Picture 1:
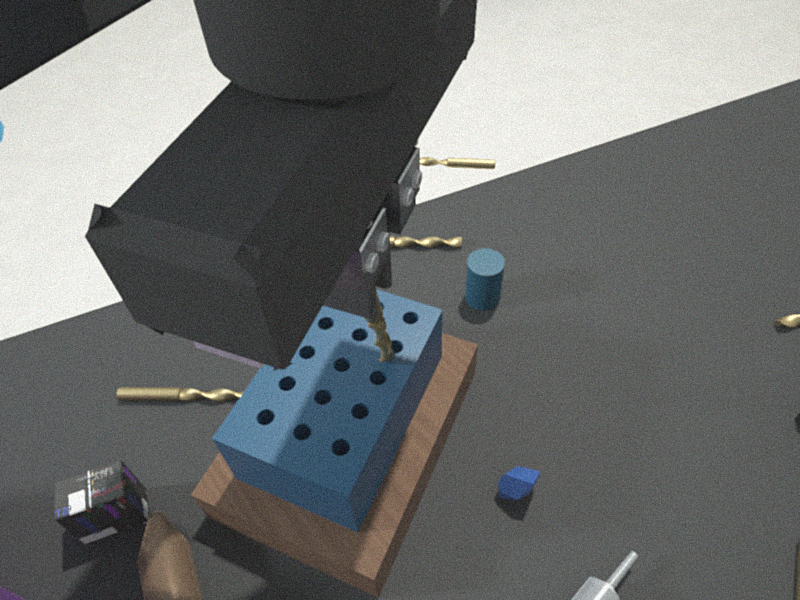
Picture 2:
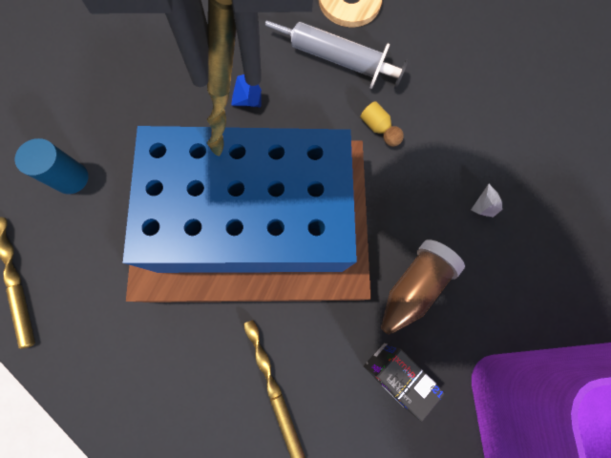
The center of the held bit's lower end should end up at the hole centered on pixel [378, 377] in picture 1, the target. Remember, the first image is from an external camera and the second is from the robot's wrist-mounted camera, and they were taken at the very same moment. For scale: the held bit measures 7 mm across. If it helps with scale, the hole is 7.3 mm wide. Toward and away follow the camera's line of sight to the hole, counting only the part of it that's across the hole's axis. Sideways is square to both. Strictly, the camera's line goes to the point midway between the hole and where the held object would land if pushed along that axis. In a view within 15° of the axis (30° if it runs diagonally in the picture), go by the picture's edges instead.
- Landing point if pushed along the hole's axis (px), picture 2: [215, 151]

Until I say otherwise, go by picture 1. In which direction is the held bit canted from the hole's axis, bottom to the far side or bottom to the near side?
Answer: Far side

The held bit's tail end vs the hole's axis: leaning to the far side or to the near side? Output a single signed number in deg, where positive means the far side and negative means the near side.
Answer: -12
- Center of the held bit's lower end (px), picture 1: [387, 358]
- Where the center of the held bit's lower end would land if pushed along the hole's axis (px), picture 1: [387, 360]
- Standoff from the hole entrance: 1.7 mm

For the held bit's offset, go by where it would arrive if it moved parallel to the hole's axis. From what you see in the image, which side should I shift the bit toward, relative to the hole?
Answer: The left
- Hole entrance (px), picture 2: [237, 151]

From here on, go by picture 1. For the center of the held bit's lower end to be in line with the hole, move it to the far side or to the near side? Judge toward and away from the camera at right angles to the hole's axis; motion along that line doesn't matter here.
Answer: Near side

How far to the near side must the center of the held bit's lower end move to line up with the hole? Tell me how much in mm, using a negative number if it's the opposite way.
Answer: +8.0
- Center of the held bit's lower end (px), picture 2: [214, 149]
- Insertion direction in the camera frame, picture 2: [-0.05, 0.23, 0.97]
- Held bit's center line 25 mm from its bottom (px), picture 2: [216, 117]

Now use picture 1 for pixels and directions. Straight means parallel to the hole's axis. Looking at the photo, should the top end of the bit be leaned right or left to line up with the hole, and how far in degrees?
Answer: Right, 5°

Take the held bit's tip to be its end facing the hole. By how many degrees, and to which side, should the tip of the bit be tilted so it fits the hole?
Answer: 5° to the left
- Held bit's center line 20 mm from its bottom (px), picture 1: [381, 339]
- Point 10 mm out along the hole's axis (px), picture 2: [233, 140]

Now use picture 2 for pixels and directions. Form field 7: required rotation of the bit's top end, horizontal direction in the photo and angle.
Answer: Left, 13°

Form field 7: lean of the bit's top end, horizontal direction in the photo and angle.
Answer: Right, 13°
